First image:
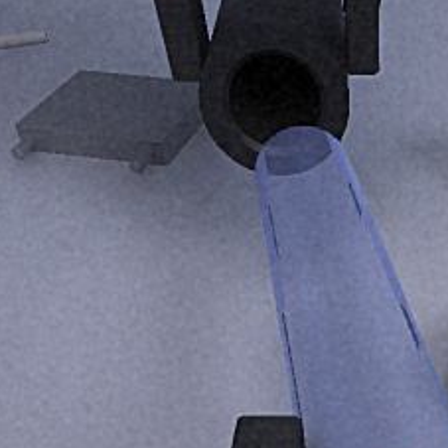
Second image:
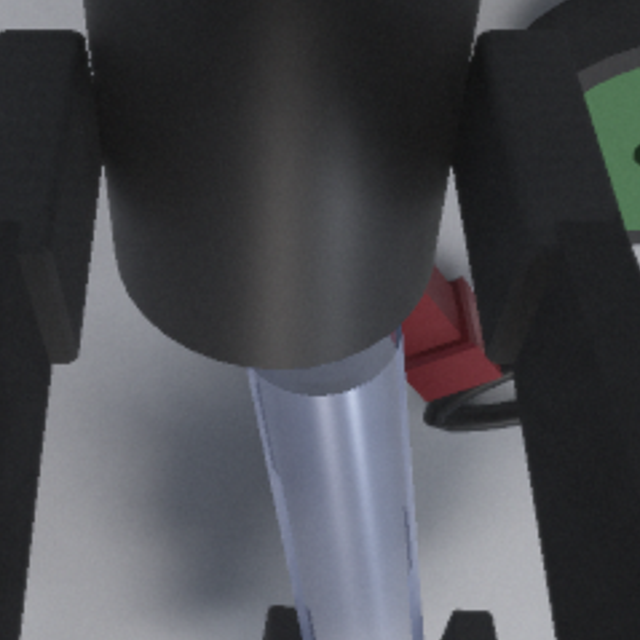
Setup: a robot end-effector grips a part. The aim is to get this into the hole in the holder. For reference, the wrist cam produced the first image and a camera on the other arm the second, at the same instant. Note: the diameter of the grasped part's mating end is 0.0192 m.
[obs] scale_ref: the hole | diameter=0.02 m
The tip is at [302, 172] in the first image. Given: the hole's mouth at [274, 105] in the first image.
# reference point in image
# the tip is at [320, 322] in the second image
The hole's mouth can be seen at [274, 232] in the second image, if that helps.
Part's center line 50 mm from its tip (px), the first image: [340, 305]
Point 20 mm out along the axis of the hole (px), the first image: [270, 148]
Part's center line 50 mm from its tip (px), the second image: [351, 553]
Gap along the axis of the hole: 21.3 mm
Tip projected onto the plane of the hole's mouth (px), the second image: [329, 198]
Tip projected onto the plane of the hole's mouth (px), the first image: [304, 125]

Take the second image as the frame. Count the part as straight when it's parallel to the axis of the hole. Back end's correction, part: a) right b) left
b

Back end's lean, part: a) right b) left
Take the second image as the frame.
a

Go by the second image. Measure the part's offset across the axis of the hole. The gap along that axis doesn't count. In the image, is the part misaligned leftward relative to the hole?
No

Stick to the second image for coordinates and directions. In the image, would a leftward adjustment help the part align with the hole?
Yes

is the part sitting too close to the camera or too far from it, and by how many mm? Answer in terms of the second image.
too far from the camera, 5.1 mm

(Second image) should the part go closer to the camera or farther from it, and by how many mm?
closer to the camera, 5.1 mm

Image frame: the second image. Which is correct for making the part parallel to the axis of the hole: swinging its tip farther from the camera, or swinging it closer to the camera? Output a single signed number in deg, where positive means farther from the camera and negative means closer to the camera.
-4

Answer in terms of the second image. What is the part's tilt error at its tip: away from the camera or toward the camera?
The tip is off by 4° away from the camera.

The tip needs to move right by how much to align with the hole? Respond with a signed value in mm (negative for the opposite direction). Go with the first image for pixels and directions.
-6.6

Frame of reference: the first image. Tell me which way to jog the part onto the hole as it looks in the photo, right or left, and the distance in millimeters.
Left, 6.6 millimeters
